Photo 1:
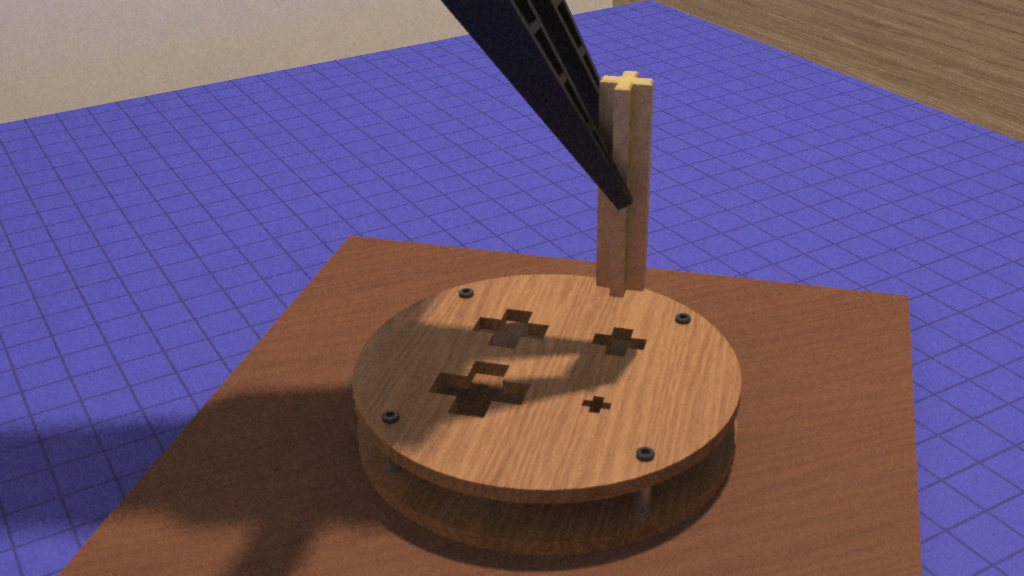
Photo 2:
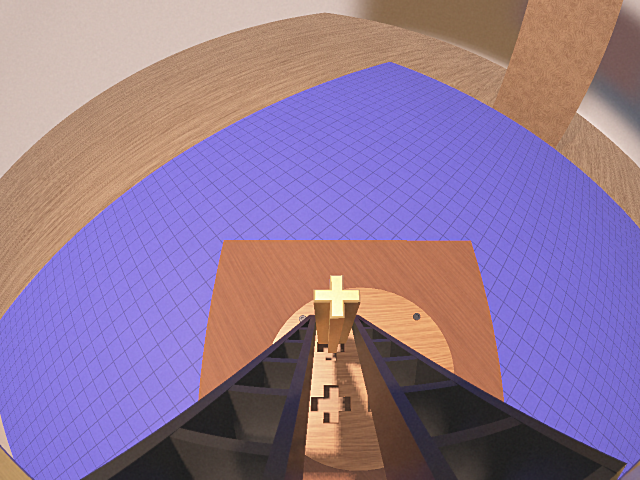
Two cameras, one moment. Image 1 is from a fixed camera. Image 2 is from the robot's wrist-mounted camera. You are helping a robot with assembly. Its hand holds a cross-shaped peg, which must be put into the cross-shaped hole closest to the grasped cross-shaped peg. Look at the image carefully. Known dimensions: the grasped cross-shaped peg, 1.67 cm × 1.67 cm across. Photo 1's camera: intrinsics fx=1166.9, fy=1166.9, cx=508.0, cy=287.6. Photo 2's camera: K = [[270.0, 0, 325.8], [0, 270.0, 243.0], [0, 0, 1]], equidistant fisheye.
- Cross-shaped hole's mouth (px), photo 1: (619, 341)
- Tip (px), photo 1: (620, 286)
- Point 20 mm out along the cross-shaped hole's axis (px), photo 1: (620, 292)
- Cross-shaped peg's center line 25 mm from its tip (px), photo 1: (622, 221)
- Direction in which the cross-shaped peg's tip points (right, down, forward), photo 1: [0.02, 0.87, 0.49]
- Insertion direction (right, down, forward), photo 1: [0.02, 0.87, 0.49]
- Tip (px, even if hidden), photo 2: (332, 340)
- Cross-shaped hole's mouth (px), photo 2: (330, 346)
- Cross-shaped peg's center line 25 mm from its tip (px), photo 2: (333, 330)
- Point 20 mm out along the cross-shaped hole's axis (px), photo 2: (331, 341)
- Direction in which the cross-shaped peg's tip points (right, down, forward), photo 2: [0.00, 0.54, 0.84]
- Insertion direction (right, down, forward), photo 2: [0.00, 0.54, 0.84]
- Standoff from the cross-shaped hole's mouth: 22.7 mm
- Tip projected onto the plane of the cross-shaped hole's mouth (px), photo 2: (331, 346)
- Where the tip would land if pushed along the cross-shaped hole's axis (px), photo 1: (619, 342)
